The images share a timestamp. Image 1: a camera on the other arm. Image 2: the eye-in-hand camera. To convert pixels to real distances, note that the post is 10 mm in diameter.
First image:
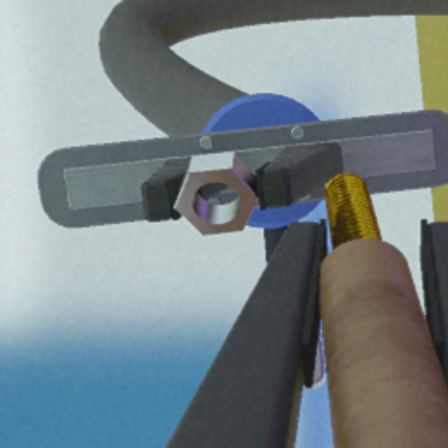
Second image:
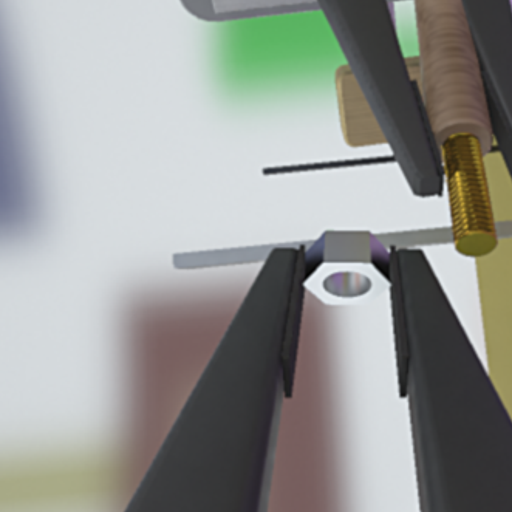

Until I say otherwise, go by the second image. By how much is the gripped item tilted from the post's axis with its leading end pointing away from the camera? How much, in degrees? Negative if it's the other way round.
0
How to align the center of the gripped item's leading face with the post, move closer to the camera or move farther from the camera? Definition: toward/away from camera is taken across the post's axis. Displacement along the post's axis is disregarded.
Farther
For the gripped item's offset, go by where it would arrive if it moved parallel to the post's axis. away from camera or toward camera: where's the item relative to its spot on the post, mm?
toward camera, 3.8 mm
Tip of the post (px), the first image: (346, 191)
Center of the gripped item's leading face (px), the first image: (216, 203)
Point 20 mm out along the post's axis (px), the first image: (338, 153)
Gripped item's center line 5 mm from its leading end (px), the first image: (218, 192)
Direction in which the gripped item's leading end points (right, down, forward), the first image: [0.14, 0.47, -0.87]
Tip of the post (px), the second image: (476, 245)
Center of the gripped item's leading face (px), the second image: (347, 251)
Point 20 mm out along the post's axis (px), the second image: (488, 326)
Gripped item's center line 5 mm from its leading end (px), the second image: (347, 270)
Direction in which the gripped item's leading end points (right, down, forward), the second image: [0.00, -0.77, 0.64]
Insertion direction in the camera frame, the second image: [0.00, -0.77, 0.64]
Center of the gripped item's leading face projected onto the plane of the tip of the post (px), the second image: (347, 243)
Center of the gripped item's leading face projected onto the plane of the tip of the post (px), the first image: (215, 208)
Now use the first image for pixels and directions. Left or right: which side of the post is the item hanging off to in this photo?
left
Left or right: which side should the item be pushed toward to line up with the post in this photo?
right
